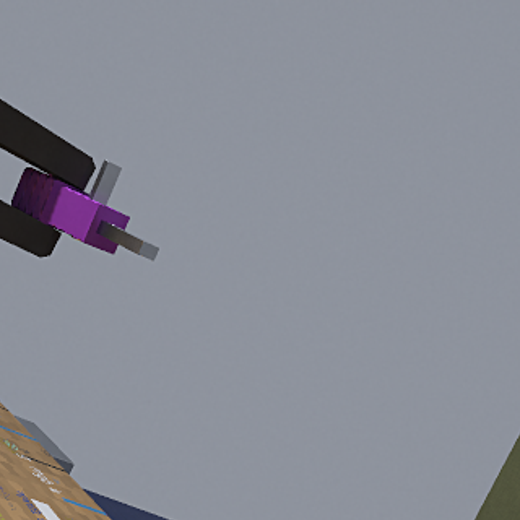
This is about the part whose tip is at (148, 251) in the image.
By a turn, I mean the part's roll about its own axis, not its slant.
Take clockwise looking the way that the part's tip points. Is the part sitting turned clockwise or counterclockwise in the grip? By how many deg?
6.0° clockwise
